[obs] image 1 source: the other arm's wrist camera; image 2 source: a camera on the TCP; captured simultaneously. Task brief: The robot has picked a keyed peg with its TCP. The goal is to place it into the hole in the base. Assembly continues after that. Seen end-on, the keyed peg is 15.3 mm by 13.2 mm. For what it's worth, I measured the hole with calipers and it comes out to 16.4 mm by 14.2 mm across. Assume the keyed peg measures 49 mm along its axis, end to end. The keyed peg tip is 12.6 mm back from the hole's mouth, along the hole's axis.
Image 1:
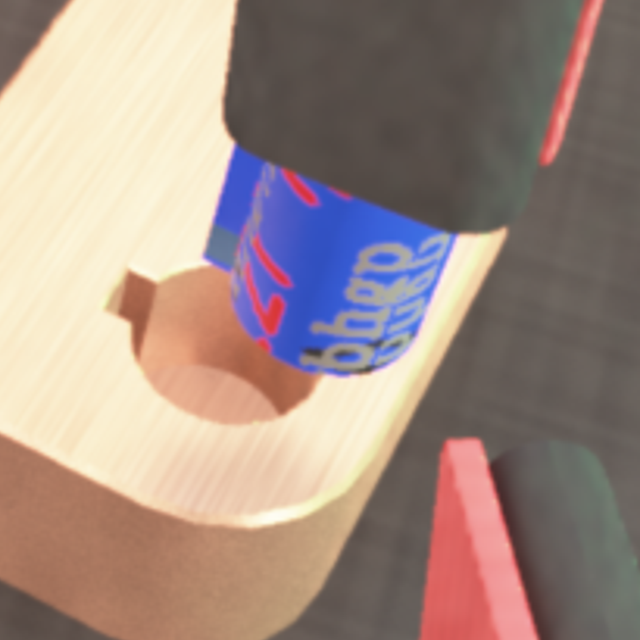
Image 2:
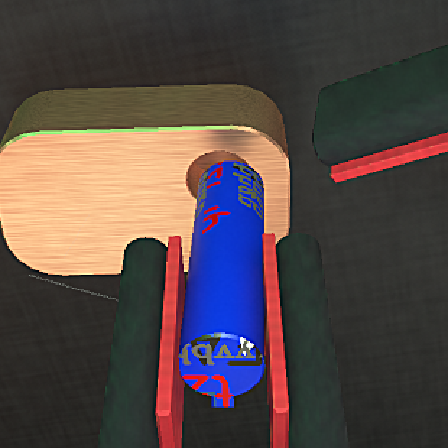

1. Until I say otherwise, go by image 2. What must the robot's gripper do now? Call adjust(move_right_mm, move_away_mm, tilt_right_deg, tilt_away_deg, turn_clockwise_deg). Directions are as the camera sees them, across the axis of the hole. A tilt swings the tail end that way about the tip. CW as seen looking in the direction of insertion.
adjust(-2.4, 6.3, 2, 0, 0)
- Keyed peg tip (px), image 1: (324, 301)
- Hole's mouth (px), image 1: (227, 340)
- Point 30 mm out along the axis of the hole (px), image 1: (306, 71)
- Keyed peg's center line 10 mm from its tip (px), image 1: (358, 207)
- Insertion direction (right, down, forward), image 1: [-0.08, 0.62, 0.78]
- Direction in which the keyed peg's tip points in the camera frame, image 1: [-0.10, 0.64, 0.76]
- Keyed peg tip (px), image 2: (231, 187)
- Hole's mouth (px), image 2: (219, 179)
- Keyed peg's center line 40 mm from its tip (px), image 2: (223, 327)
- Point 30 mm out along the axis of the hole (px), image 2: (219, 267)
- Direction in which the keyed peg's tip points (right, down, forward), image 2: [0.03, -0.51, 0.86]
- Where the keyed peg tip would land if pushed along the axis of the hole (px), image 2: (230, 155)
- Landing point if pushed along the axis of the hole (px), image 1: (290, 403)
